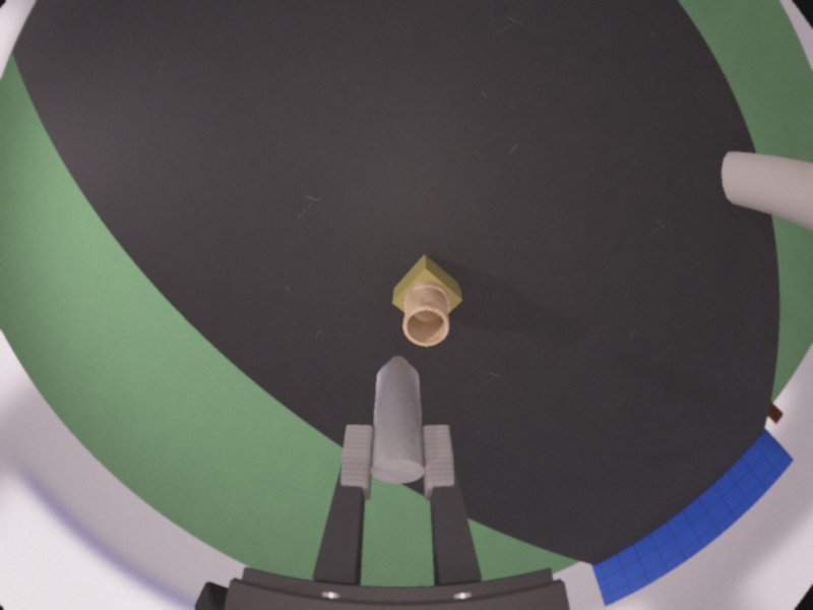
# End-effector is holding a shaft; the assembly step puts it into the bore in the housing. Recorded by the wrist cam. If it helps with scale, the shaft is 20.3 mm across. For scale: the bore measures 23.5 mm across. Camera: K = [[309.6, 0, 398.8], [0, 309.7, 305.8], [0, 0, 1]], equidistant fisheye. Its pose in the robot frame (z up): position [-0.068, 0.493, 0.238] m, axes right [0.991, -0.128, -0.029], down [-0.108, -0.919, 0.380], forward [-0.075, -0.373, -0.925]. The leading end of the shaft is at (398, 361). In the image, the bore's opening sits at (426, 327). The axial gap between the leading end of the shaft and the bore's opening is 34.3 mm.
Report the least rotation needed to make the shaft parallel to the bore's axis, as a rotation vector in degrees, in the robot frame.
[-5, -5, -1]
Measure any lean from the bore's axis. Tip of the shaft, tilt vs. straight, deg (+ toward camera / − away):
4°
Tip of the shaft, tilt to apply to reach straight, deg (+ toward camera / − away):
-4°
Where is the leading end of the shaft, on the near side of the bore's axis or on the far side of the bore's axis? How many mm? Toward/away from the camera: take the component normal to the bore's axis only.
1.8 mm to the far side
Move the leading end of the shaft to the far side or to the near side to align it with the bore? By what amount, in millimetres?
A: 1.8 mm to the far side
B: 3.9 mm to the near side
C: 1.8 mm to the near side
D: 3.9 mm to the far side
C
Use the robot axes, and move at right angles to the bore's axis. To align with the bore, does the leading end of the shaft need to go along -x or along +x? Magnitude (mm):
13.4 mm +x
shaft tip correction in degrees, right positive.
6
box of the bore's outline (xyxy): [406, 310, 445, 343]
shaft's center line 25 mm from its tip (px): (397, 397)
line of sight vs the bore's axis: 31 degrees
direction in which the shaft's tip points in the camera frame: [0.00, -0.53, 0.85]
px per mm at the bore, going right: 1.6
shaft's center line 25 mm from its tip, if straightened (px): (392, 394)
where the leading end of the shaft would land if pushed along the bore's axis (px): (403, 327)
